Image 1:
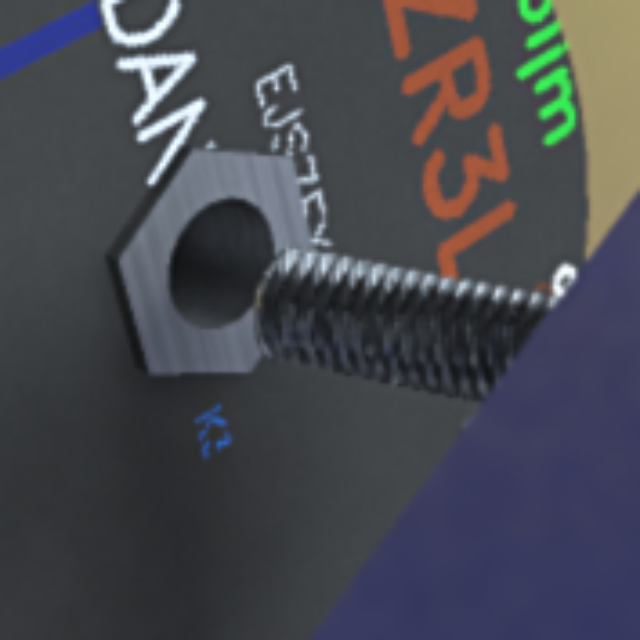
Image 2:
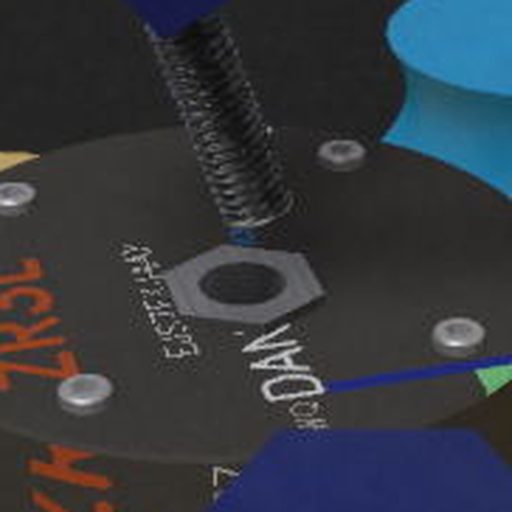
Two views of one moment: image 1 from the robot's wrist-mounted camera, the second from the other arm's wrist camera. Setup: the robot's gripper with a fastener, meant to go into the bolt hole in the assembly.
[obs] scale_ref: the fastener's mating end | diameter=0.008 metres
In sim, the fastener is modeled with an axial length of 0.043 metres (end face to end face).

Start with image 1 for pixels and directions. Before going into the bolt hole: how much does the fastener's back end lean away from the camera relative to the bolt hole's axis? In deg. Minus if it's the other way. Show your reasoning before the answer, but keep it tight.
If it were straight, the fastener would be seen about 44° from end-on
It's seen about 61° from end-on
Its back end leans 61 - 44 = 17° away from the camera, so its tip points toward the camera
So: 17
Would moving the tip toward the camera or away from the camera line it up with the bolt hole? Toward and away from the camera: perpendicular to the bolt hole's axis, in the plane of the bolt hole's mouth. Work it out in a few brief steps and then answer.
Image 1: tip at (281,302), bolt hole at (222,263)
Image 2: tip at (259,211), bolt hole at (242,283)
Let g be the gap along the axis, d the offset away from image 1's camera, and s the offset downward in image 1
s ≈ 1.1 mm
In image 1 it looks 4.6 mm out along the axis: 0.68 g + 0.73 d = 4.6
In image 2 it looks 2.0 mm across the axis (right is positive): -0.86 d + 0.51 s = 2.0
Solving: g = 8.6 mm, d = -1.7 mm
So: Away
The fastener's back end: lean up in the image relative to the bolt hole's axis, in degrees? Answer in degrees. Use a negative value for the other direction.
8
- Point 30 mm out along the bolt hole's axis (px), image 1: (527,377)
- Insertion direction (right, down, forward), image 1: [-0.76, -0.22, 0.61]
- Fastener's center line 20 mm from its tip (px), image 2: (193,44)
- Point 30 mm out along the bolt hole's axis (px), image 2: (234,23)
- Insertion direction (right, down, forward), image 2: [-0.01, 0.83, 0.56]
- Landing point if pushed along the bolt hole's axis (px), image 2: (261,282)
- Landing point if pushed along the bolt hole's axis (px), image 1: (199,271)
